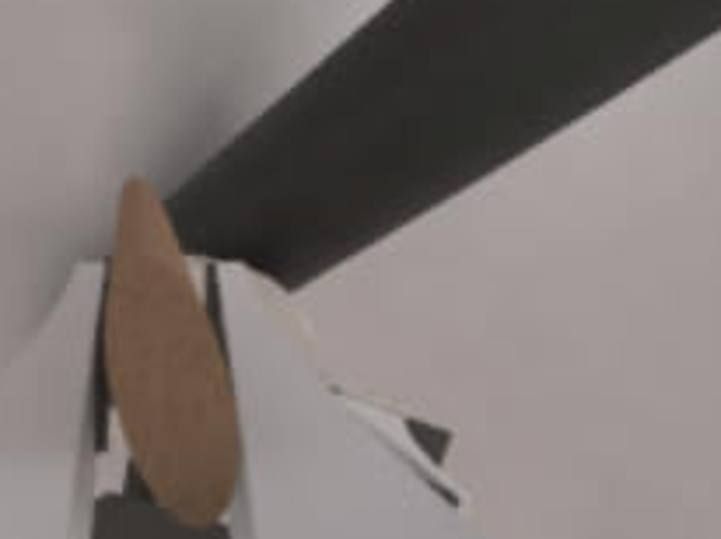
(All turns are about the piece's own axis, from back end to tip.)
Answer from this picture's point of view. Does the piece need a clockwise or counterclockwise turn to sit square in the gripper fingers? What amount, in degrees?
Clockwise, 14°
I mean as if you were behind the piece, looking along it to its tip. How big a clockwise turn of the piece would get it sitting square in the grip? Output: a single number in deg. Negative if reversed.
+14
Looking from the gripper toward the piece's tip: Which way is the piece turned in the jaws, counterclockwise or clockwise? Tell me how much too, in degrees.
Counterclockwise, 14°
